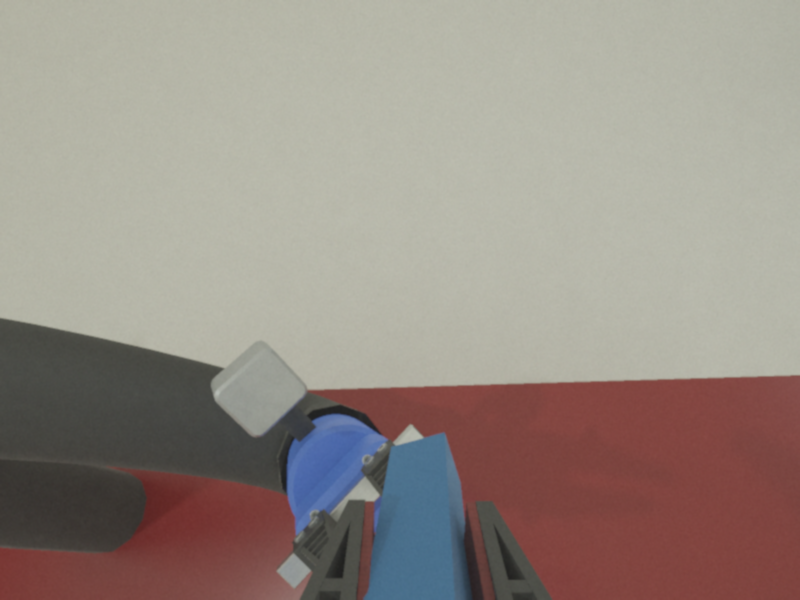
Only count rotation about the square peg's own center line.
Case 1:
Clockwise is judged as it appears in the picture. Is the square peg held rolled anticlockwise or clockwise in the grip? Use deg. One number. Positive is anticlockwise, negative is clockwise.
18
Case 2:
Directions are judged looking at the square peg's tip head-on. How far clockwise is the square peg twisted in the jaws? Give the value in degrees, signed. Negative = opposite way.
18
